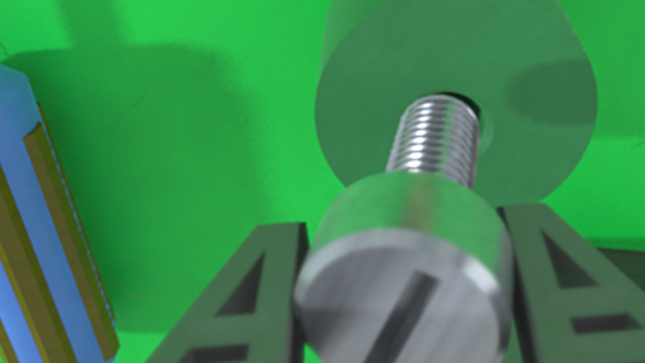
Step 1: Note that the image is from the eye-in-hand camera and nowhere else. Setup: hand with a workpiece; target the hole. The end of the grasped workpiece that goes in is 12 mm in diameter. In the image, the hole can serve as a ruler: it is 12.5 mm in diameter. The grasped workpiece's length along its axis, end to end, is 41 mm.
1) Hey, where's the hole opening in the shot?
(446,130)

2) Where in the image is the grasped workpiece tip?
(440,128)

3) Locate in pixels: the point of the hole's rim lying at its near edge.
(442,96)

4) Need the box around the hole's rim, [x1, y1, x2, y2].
[407, 96, 485, 162]

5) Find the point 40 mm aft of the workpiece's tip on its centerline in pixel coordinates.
(399,323)

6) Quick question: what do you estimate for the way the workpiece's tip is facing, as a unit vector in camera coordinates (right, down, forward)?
[0.15, -0.40, 0.91]

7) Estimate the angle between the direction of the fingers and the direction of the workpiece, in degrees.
14 degrees

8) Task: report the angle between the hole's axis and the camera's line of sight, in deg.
33 degrees

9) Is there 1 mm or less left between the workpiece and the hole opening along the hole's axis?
No

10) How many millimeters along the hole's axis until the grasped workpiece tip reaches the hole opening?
8 mm

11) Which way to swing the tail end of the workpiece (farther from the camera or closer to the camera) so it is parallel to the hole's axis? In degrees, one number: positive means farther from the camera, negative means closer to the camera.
4

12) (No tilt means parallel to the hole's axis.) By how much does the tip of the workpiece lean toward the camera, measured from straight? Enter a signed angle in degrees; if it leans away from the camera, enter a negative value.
-4°

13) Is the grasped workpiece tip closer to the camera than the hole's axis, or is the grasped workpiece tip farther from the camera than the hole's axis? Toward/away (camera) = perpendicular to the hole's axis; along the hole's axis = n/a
Closer

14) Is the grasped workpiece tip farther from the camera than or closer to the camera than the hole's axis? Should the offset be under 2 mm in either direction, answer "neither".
Closer

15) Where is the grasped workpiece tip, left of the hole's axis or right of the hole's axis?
Left

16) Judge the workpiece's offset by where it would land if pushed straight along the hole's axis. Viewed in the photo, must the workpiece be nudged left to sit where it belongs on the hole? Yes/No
No

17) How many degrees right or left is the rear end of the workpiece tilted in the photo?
10° left.

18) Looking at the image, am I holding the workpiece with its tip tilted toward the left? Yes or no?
No
